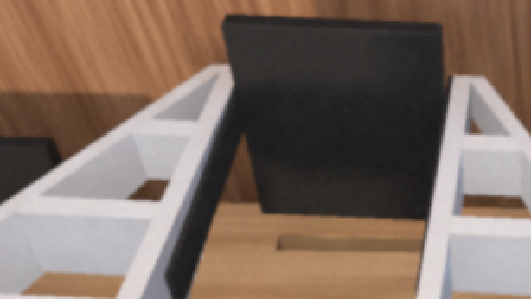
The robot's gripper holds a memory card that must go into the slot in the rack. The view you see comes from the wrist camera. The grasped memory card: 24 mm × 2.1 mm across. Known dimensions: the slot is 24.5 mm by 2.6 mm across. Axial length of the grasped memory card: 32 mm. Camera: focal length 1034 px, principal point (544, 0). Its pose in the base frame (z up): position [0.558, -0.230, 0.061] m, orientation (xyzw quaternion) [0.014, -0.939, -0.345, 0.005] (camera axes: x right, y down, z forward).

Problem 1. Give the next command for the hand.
Roll the memory card 2.0 degrees anticlockwise, as seen from its rear end. Move the memory card 1.0 mm to the right and 1.0 mm away from the viewer. Then push it straight in.
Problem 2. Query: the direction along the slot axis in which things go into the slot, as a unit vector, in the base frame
[0.00, 1.00, 0.00]
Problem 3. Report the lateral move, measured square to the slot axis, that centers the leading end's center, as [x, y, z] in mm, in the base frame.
[-0.7, 0.0, -1.2]
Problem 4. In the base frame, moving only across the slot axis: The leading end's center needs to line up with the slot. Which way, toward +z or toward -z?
-z
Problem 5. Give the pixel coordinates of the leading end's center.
(356, 212)
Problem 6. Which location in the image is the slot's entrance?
(368, 243)
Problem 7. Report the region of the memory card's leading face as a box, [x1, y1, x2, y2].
[261, 202, 450, 223]
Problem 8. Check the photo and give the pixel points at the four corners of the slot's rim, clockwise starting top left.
(279, 234), (460, 237), (458, 253), (275, 250)
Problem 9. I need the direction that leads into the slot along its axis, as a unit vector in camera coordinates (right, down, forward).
[-0.03, 0.76, 0.65]
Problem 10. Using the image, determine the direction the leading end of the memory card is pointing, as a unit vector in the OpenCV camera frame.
[-0.03, 0.78, 0.63]
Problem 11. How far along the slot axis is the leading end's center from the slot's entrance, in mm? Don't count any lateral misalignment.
8.2 mm
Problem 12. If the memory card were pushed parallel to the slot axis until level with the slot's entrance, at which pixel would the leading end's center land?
(361, 251)
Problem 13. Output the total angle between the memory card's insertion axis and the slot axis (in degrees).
1.6 degrees
